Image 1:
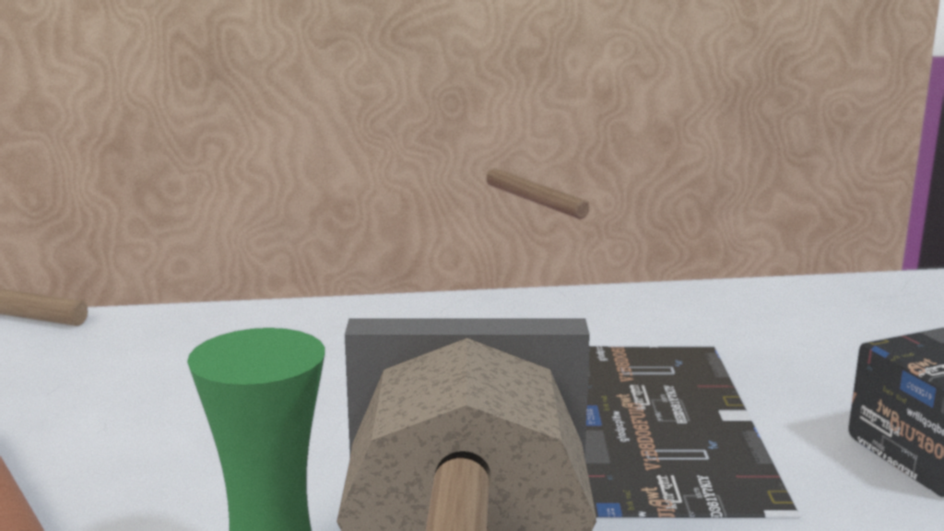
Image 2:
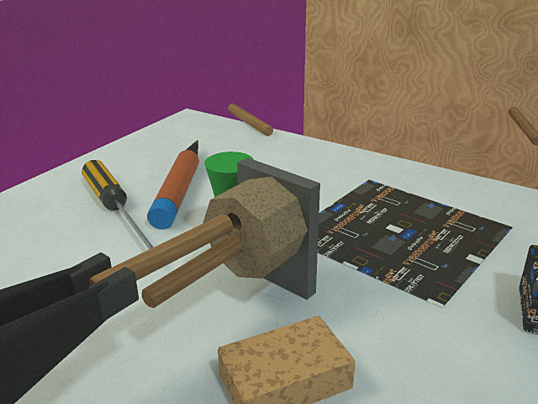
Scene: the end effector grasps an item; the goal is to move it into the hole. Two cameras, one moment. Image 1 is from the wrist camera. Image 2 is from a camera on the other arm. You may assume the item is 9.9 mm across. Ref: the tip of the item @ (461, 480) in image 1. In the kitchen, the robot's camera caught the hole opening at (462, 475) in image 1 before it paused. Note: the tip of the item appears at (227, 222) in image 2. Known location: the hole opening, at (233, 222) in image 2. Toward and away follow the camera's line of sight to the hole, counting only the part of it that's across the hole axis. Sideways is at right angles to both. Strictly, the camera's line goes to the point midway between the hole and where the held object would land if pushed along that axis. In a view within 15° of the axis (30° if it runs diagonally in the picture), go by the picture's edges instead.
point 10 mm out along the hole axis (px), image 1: (462, 505)
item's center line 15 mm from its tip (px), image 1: (456, 526)
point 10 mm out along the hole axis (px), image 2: (220, 230)
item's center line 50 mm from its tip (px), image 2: (145, 263)
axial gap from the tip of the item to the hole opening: 4.7 mm
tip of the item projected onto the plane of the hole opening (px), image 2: (233, 219)
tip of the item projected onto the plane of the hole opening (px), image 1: (461, 467)
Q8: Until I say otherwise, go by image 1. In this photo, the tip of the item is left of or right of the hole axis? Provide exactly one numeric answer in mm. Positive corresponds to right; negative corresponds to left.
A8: -0.2
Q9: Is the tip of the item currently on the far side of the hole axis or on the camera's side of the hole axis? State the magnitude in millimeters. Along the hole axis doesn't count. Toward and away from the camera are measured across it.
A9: camera's side, 1.7 mm
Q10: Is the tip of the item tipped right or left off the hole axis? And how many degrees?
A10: right, 3°
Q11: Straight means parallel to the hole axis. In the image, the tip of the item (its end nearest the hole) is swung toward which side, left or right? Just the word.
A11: right
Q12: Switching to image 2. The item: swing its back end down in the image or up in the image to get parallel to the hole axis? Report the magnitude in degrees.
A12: down, 3°
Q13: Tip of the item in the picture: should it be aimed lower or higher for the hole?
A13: higher
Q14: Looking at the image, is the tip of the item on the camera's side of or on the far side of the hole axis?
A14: camera's side
